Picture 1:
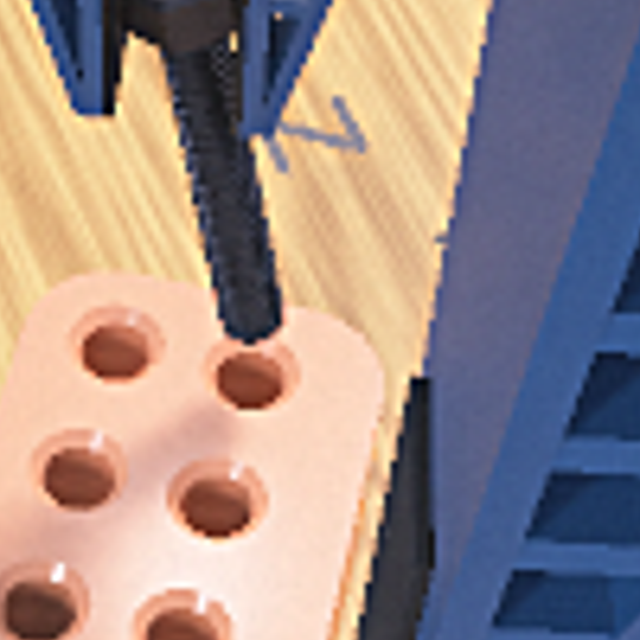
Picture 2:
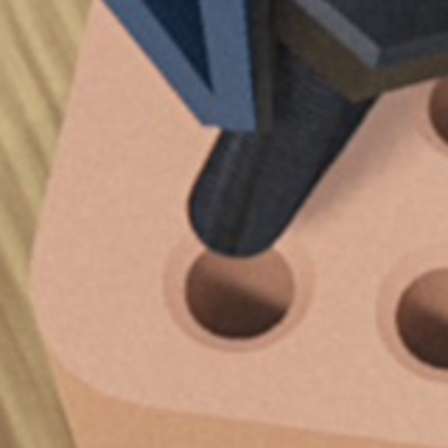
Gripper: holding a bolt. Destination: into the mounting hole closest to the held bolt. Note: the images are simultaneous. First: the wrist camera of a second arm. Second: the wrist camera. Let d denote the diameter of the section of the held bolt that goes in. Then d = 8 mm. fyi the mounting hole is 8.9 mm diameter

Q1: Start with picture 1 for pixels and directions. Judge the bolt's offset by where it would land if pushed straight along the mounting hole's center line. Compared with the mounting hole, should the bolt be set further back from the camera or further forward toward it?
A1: Further back

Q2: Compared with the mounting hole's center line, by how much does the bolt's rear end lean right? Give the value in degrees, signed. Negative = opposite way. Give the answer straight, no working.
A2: -12

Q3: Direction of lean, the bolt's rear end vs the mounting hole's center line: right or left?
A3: Left

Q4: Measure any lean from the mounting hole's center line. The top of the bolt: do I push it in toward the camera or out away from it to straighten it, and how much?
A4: In toward the camera, 7 degrees

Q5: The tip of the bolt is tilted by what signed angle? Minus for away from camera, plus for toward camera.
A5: +7°
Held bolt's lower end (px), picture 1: (253,322)
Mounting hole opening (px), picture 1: (250,372)
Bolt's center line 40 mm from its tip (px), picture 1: (197,52)
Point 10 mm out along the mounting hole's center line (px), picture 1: (255,323)
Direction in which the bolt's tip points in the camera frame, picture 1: [0.15, 0.55, 0.82]
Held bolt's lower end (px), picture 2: (236,210)
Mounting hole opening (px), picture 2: (238,281)
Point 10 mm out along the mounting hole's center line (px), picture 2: (234,231)
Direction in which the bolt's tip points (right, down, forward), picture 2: [-0.28, 0.33, 0.90]
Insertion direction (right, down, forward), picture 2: [-0.07, 0.45, 0.89]
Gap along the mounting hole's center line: 1.2 cm
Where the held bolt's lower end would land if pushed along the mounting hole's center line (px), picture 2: (241,269)
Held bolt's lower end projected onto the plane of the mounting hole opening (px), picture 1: (249,379)

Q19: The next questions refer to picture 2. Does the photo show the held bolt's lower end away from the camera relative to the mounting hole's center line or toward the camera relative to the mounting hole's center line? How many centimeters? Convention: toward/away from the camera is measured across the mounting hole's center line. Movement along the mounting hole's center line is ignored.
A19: Away, 0.1 cm

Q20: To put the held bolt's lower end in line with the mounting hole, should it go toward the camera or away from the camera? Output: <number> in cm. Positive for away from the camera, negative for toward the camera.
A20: -0.1

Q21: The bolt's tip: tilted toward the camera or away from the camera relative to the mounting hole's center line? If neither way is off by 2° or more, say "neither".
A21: Away

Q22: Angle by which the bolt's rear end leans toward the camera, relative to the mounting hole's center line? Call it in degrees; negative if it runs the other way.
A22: 8
